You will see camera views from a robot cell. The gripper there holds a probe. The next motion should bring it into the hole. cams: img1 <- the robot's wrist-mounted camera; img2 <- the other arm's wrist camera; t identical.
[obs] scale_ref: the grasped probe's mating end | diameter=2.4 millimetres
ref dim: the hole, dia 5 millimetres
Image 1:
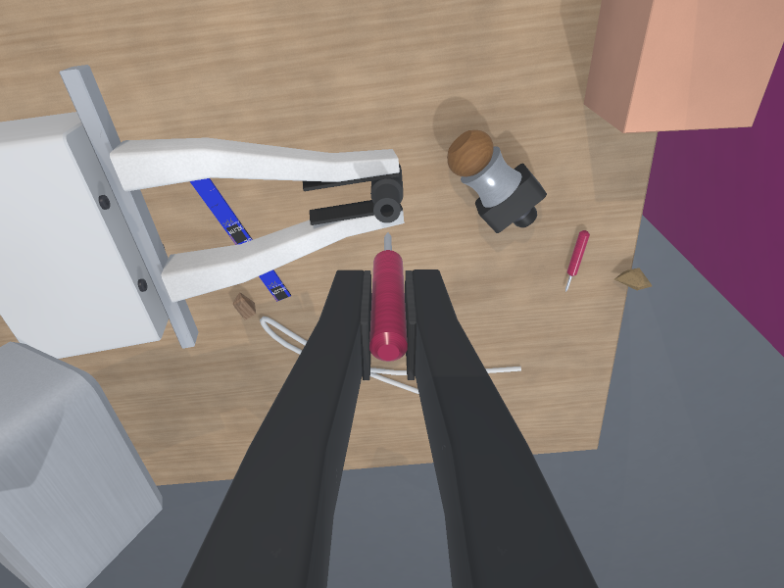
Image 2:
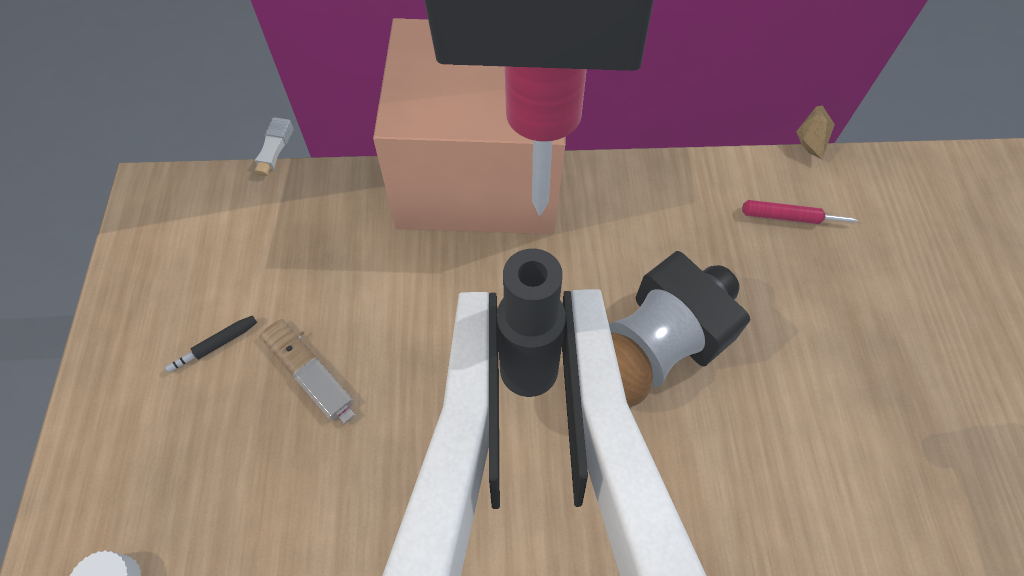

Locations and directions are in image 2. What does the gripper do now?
It's lined up and straight, so guide it straight in.

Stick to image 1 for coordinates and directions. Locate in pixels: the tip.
(387, 232)

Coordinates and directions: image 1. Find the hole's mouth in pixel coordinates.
(387, 210)

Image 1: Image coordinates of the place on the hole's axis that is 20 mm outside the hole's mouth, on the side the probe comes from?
(387, 235)

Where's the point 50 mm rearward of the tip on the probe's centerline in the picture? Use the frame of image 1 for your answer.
(388, 319)

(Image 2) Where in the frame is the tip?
(539, 214)

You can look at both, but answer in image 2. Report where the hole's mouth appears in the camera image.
(532, 273)

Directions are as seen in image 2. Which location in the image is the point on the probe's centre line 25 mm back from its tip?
(544, 86)

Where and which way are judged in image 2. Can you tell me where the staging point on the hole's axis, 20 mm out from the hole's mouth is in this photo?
(535, 202)

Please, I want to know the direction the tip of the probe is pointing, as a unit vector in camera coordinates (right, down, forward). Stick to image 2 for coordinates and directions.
[0.00, 0.48, 0.88]

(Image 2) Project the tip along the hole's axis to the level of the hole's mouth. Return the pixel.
(536, 272)

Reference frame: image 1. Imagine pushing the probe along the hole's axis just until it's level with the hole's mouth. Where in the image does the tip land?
(387, 212)

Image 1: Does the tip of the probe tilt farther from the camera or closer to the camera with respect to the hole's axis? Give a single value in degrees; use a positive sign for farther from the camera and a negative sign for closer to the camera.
0
